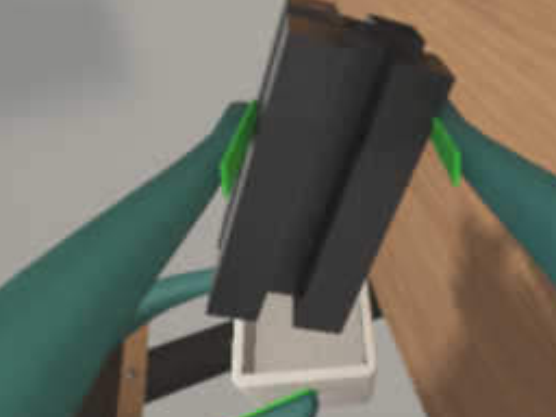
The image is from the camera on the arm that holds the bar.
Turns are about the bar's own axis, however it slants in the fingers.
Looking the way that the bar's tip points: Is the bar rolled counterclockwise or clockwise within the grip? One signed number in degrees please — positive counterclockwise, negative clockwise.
5
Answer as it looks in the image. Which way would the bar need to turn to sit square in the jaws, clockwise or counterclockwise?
clockwise
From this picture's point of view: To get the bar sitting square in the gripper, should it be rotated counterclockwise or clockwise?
clockwise
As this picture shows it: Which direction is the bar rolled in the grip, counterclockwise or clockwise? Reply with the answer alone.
counterclockwise
